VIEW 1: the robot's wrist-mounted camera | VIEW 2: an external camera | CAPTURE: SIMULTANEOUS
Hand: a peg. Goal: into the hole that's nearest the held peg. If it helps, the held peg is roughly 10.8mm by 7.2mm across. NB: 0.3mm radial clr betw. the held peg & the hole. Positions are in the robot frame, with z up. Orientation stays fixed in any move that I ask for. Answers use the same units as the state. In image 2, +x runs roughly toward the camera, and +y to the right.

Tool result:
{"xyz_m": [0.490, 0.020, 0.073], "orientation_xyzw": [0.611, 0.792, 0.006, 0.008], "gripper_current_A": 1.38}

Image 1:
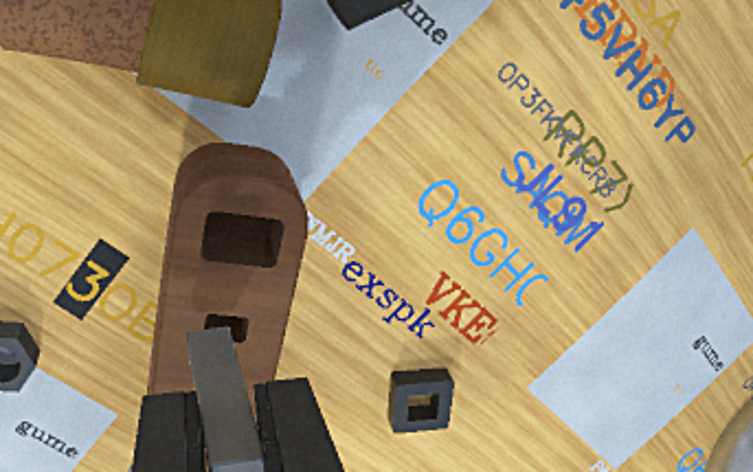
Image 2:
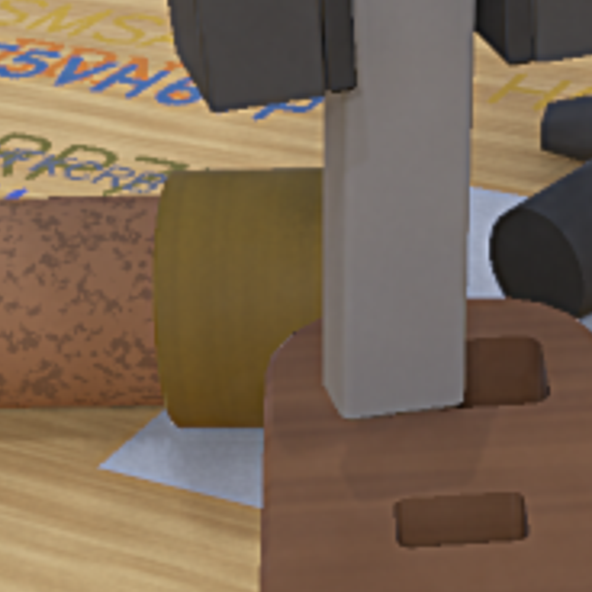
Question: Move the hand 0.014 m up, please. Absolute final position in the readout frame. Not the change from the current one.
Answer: [0.490, 0.020, 0.087]
